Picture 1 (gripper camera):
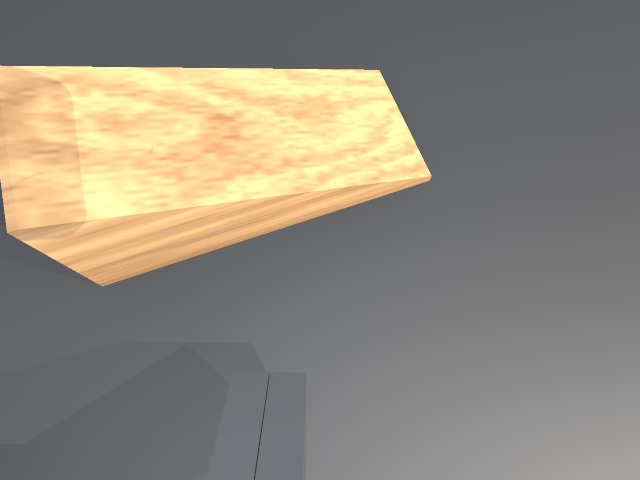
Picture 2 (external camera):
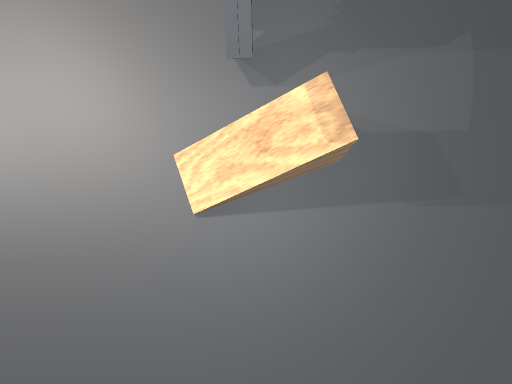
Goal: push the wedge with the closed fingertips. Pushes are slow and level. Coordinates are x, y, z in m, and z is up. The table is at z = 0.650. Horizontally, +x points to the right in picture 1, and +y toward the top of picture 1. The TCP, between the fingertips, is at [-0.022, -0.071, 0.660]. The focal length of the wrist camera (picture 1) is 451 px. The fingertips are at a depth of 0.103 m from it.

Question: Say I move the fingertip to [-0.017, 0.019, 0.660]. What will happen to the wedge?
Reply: It slides, and turns counterclockwise by about 45° (seen from above).

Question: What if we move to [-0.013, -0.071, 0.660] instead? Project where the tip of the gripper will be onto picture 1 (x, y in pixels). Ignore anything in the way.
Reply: [308, 410]
